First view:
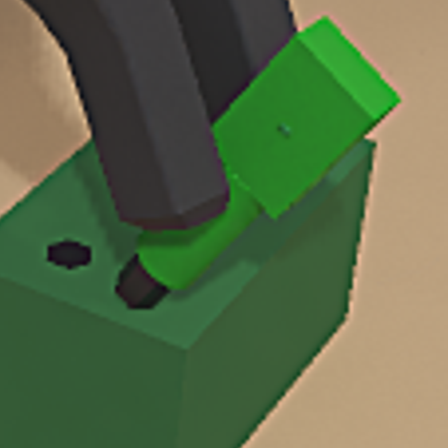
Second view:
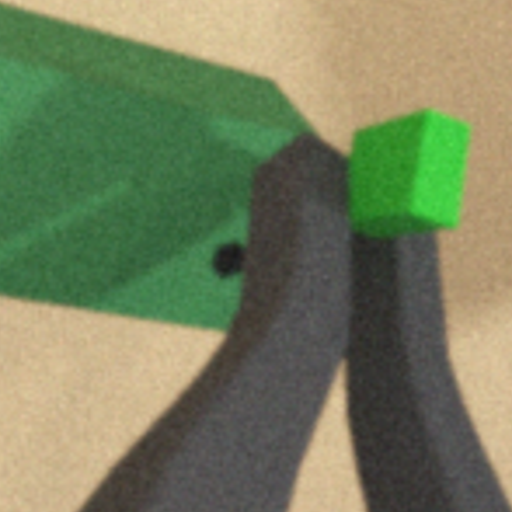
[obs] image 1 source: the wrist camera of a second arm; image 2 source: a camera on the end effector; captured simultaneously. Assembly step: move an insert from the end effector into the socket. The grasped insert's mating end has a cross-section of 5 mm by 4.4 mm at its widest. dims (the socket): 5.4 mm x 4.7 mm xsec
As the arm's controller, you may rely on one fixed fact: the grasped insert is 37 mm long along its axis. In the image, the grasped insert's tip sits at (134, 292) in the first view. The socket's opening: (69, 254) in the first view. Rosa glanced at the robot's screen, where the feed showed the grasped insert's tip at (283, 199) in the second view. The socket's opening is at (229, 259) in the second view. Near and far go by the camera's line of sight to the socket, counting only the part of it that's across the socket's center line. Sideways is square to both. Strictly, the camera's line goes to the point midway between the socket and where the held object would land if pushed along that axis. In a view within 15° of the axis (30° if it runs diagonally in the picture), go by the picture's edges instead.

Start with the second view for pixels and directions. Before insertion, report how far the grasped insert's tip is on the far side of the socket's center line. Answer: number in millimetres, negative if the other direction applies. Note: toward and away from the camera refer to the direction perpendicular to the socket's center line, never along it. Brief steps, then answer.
The second view: tip at (283, 199), socket at (229, 259)
The first view: tip at (134, 292), socket at (69, 254)
Let g be the gap along the axis, d the offset away from the second view's camera, and s the offset to the right in the second view
s ≈ 9.6 mm
In the second view it looks -2.9 mm out along the axis: 0.55 g + 0.84 d - 0.06 s = -2.9
In the first view it looks -3.4 mm out along the axis: 0.82 g - 0.19 d - 0.54 s = -3.4
Solving: g = 1.3 mm, d = -3.6 mm
=> -3.6

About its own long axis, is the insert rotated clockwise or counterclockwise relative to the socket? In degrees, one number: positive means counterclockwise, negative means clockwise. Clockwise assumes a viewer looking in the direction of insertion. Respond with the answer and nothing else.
-5

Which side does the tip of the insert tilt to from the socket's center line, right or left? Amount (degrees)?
21° left

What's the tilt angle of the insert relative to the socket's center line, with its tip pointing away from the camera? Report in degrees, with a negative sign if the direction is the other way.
22
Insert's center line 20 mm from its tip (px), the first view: (243, 178)
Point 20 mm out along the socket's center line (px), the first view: (79, 86)
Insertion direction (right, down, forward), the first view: [-0.08, 0.78, 0.62]
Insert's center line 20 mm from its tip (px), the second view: (358, 184)
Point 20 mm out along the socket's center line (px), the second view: (273, 356)
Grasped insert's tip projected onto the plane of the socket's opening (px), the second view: (280, 194)
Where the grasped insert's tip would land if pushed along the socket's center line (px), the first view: (133, 302)

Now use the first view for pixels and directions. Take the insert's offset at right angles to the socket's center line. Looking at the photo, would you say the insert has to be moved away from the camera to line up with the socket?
Yes

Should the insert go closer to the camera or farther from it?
Farther

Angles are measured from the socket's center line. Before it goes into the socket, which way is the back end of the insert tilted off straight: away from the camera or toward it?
The back end is tilted 14° toward the camera.
